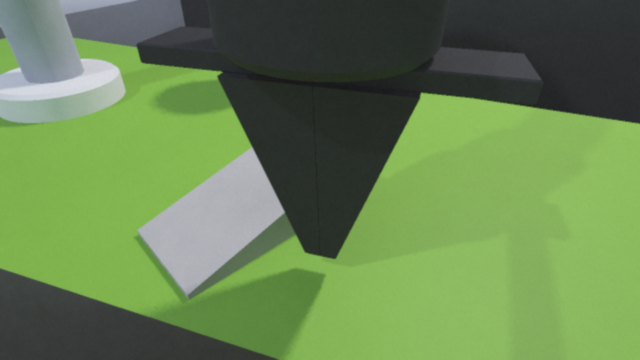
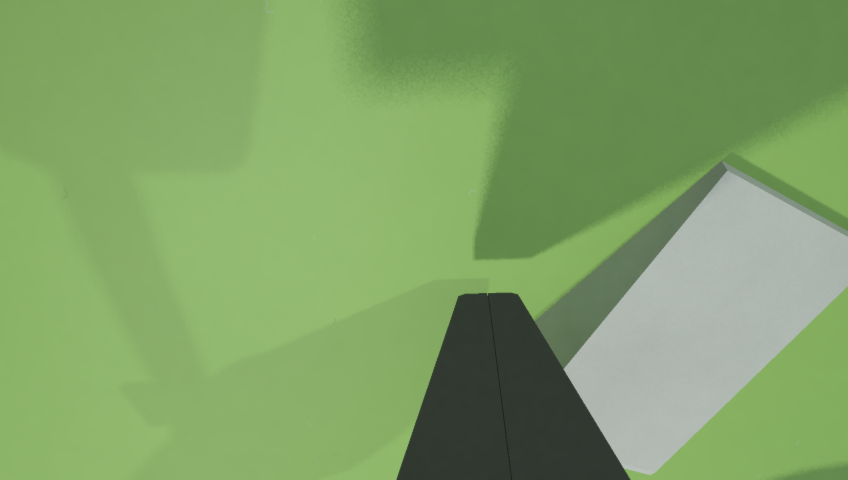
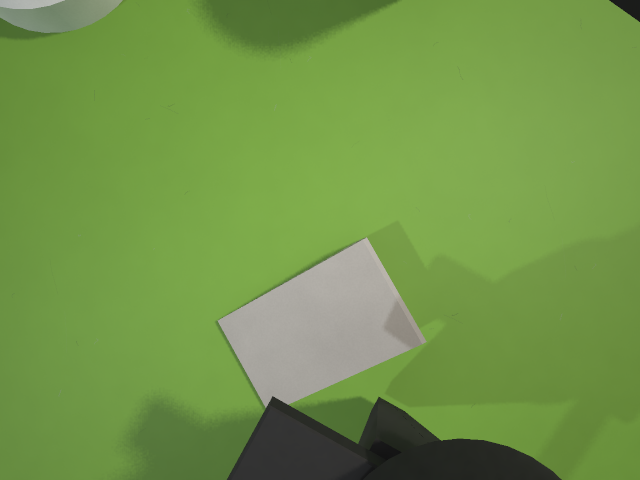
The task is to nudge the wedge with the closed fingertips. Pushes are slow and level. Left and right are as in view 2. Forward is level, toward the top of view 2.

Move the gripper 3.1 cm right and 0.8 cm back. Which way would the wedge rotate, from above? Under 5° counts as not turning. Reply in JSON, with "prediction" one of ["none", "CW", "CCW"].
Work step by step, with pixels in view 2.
The push goes from (487, 300) to (616, 321).
In view 2, it goes mostly right.
The center of mass is at (643, 353).
The push's line passes above the center of mass.
Pushing right, above the center of mass, turns it clockwise.
Answer: {"prediction": "CW"}
